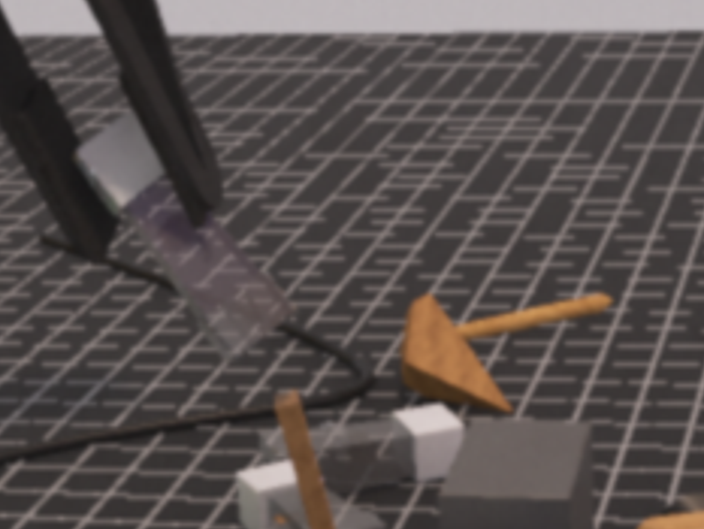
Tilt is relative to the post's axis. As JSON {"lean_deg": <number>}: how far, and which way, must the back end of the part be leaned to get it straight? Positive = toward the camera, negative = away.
{"lean_deg": 16}
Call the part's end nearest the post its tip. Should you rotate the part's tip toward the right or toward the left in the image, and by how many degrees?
Toward the left, 22°
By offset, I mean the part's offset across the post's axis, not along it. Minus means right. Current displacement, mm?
1 mm
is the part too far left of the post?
yes
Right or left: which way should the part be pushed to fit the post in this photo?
It should be pushed to the right.
